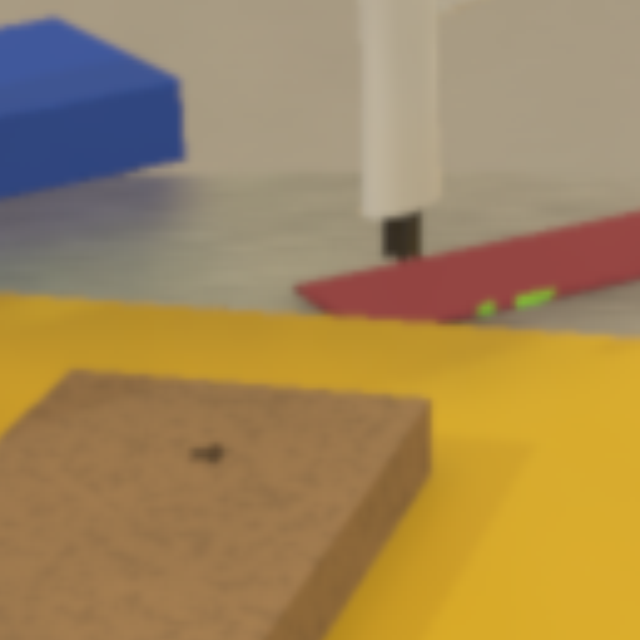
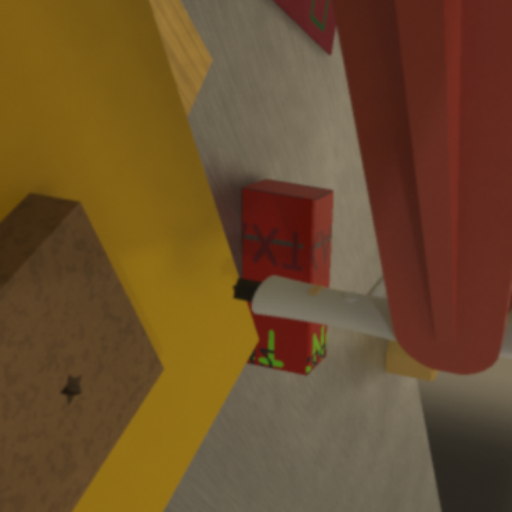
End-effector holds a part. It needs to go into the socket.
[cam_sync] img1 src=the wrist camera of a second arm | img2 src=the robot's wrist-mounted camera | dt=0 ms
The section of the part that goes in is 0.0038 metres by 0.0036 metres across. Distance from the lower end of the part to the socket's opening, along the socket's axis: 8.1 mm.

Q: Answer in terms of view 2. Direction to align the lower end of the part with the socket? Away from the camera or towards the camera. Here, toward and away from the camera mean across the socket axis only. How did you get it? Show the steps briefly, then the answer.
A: View 2: tip at (237, 288), socket at (72, 387)
View 1: tip at (402, 256), socket at (209, 453)
Let g be the gap along the axis, d the offset away from view 2's camera, and s the offset downward in view 2
s ≈ -20.1 mm
In view 2 it looks 19.9 mm out along the axis: 0.81 g + 0.58 d + 0.06 s = 19.9
In view 1 it looks 19.6 mm across the axis (right is positive): 0.97 d + 0.24 s = 19.6
Solving: g = 8.0 mm, d = 25.2 mm
Answer: towards

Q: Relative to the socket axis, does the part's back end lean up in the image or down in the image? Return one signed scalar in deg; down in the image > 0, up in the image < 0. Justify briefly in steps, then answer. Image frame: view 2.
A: Tip at (237, 288)
30 mm back along its center line: (402, 320)
If it were straight, that would be at (402, 320)
The difference has a component of 0.2 px down in the image
At about 5.98 px/mm, that's 0.2 / 5.98 = 0.0 mm
Its back end leans asin(0.0 / 30) = 0° that way
Answer: 0

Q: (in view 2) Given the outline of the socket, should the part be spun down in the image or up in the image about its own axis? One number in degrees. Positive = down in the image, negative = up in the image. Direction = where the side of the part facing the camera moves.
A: 21

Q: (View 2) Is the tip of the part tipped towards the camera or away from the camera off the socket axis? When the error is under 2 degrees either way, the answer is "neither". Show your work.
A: Tip at (237, 288)
30 mm back along its center line: (402, 320)
If it were straight, that would be at (402, 320)
The difference has a component of 0.0 px towards the camera
At about 1.49 px/mm, that's 0.0 / 1.49 = 0.0 mm
Its back end leans asin(0.0 / 30) = 0° that way
Answer: neither
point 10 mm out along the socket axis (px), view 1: (203, 348)
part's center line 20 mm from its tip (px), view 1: (399, 50)
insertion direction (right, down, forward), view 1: [0.08, 0.88, 0.47]
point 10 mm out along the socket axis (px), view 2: (137, 402)
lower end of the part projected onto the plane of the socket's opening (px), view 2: (194, 280)
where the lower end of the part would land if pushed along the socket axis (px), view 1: (404, 334)

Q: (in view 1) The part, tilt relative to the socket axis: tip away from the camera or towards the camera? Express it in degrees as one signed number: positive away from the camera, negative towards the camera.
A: 0

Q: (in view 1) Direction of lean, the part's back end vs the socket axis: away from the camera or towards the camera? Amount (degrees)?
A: 0 degrees

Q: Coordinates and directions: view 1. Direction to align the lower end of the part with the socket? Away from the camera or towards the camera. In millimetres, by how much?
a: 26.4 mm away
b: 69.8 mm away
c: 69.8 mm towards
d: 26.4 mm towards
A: d

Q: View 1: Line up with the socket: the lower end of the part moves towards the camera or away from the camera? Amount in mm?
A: towards, 26.4 mm

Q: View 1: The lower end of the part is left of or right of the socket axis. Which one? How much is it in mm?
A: right, 18.3 mm

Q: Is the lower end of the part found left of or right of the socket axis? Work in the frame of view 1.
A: right
